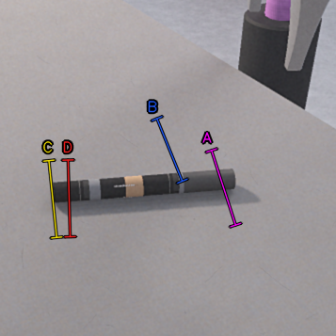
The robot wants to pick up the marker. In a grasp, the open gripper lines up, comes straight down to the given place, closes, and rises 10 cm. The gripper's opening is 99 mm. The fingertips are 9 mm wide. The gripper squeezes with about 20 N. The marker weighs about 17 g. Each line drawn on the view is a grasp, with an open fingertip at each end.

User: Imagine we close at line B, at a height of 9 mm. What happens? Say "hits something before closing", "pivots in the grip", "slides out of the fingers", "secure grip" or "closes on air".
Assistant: hits something before closing
